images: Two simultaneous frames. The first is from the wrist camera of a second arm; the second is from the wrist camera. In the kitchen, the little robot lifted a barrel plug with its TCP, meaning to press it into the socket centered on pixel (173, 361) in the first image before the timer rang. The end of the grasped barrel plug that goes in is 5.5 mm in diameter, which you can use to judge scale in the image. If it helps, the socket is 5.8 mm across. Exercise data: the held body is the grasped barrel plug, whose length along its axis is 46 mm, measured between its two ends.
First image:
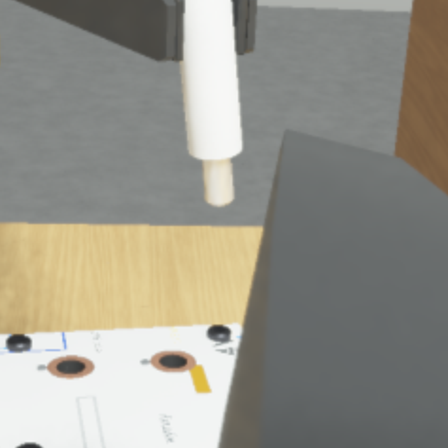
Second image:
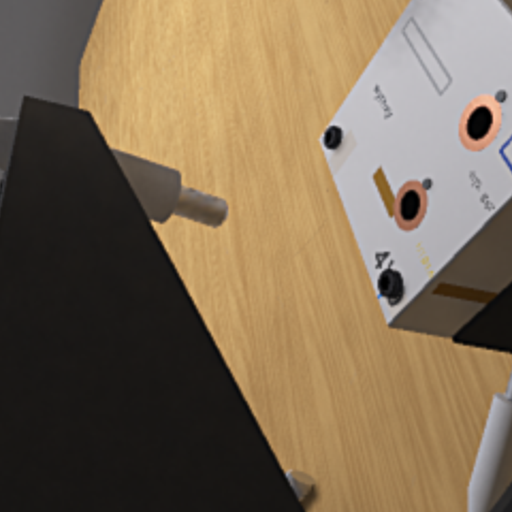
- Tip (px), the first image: (219, 202)
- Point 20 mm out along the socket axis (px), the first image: (176, 271)
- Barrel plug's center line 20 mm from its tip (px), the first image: (211, 103)
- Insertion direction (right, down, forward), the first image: [-0.07, 0.88, 0.47]
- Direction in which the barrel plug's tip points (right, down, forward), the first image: [0.05, 0.85, 0.53]
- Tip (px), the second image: (222, 214)
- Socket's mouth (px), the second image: (410, 205)
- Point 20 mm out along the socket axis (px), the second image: (308, 184)
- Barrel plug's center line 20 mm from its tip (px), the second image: (122, 181)
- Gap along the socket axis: 33.1 mm
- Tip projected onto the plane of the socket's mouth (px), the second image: (389, 247)
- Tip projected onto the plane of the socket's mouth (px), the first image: (212, 352)
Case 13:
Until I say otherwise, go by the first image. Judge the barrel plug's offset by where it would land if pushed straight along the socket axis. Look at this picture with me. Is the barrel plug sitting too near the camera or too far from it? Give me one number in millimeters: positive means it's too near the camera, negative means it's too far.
-4.5 mm
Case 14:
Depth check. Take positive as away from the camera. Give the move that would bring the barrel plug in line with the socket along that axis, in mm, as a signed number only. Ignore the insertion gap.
-4.5
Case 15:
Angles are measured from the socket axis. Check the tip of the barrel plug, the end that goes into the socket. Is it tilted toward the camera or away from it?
Away from it
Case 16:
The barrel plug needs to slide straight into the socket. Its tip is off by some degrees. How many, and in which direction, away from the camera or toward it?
3 degrees, away from the camera.
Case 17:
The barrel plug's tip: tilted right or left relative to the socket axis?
Right
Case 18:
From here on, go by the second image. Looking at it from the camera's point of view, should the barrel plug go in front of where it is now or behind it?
front
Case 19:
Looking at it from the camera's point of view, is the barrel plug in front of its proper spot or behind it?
behind
